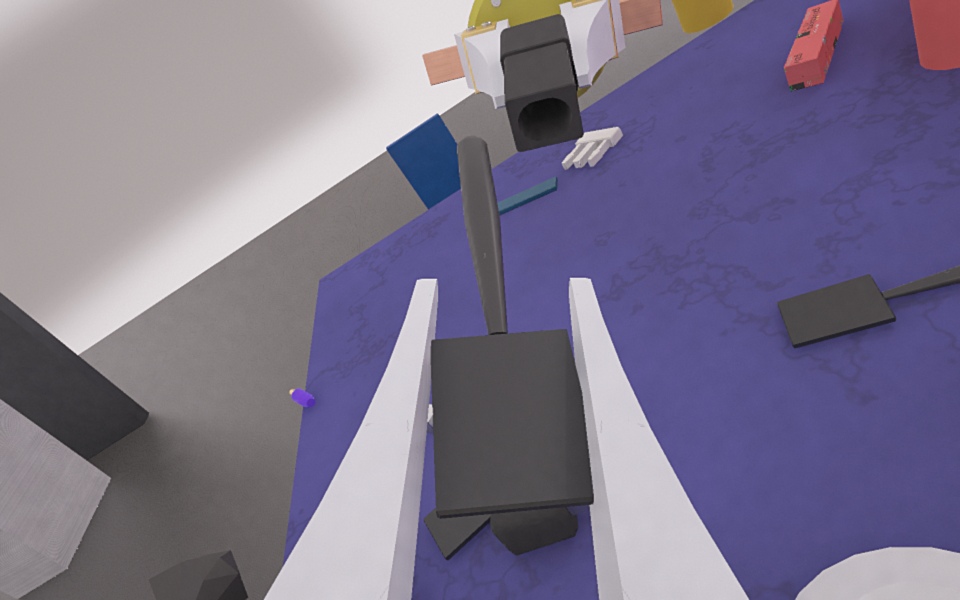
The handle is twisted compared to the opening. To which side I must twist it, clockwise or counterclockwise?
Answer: Counterclockwise

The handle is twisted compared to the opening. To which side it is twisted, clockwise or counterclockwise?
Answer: Clockwise

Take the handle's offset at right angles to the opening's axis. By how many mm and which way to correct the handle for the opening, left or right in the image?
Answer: 24 mm right

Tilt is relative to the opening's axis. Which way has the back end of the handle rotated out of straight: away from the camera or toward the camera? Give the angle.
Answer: Away from the camera, 4°

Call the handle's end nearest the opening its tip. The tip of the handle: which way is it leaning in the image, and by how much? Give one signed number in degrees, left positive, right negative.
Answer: 6°
